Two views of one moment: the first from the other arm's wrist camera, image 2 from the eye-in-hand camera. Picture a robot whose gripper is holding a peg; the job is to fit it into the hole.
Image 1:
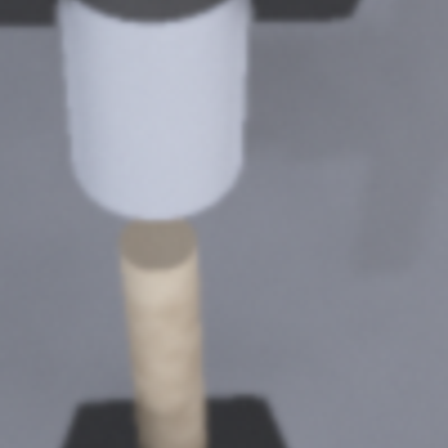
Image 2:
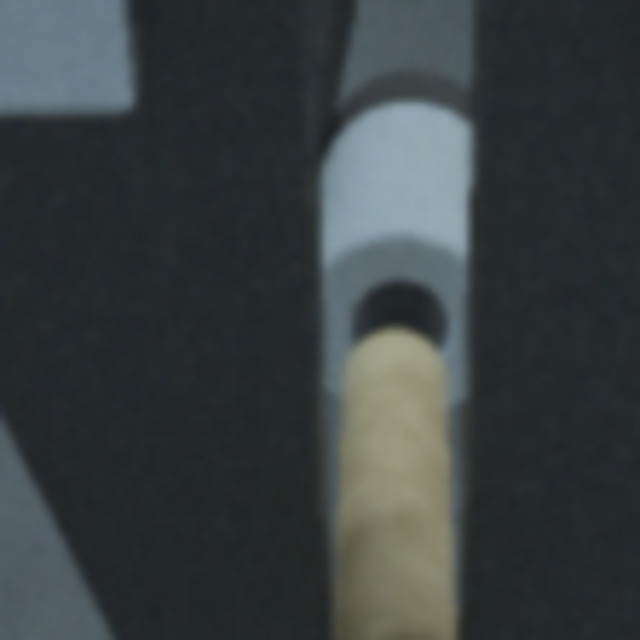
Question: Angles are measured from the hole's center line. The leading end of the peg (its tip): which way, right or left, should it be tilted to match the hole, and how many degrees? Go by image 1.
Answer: Right, 2°
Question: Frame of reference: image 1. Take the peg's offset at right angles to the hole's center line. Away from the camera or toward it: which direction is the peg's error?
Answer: Toward the camera.
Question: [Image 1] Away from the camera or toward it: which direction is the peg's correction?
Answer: Away from the camera.
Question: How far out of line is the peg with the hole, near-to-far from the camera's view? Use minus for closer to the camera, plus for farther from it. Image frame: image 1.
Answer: -1.4 mm
